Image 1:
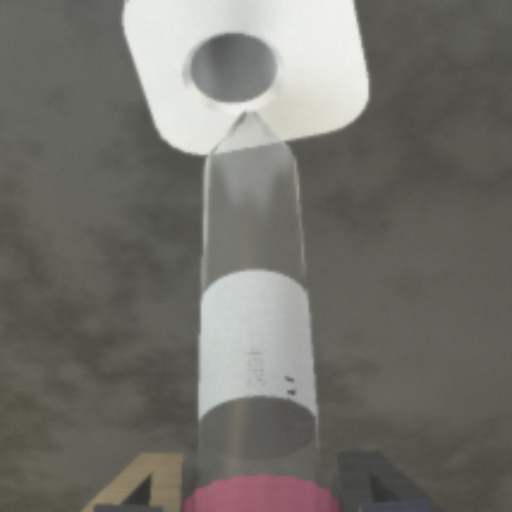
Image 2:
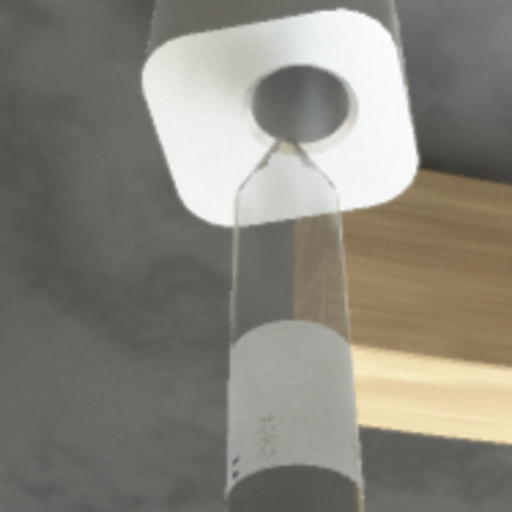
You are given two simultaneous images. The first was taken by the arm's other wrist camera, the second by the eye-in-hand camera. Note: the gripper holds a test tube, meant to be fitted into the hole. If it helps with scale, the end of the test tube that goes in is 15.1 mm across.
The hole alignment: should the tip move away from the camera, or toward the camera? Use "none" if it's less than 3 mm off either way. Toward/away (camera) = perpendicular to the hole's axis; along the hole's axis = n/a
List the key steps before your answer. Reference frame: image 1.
Image 1: tip at (249, 118), hole at (233, 73)
Image 2: tip at (285, 146), hole at (300, 110)
Let g be the gap along the axis, d the offset away from image 1's camera, and s the offset to the right in image 1
s ≈ 2.3 mm
In image 1 it looks 8.1 mm out along the axis: 0.58 g + 0.82 d - 0.01 s = 8.1
In image 2 it looks 5.4 mm out along the axis: 0.6 g - 0.8 d + 0.02 s = 5.4
Solving: g = 11.4 mm, d = 1.8 mm
Final answer: none
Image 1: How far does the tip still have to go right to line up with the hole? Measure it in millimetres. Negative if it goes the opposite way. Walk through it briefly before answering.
Tip at (249, 118), hole at (233, 73)
Gap along the axis ≈ 11.4 mm
Pushed straight in, it lands at (247, 81)
Its miss has a component of 12.8 px right
Scale that way ≈ 5.47 px/mm
Offset = 12.8 / 5.47 = 2.3 mm
Final answer: -2.3
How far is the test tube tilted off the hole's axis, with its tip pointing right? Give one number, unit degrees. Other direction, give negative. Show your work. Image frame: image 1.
Tip at (249, 118)
50 mm back along its center line: (255, 337)
If it were straight, that would be at (263, 335)
The difference has a component of 7.5 px left
At about 7.32 px/mm, that's 7.5 / 7.32 = 1.0 mm
Its back end leans asin(1.0 / 50) = 1° that way, so its tip points right
Final answer: +1
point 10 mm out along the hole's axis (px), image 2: (300, 149)
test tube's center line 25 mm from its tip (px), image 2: (288, 258)
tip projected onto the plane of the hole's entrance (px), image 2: (285, 101)
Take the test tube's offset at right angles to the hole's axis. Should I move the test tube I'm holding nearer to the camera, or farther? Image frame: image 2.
I should move it farther.
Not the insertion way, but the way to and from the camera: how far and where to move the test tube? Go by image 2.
1.8 mm farther from the camera
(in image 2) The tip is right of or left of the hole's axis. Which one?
left
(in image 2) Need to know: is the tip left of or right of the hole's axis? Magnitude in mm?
2.4 mm left
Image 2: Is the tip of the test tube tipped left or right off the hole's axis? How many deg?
1° left
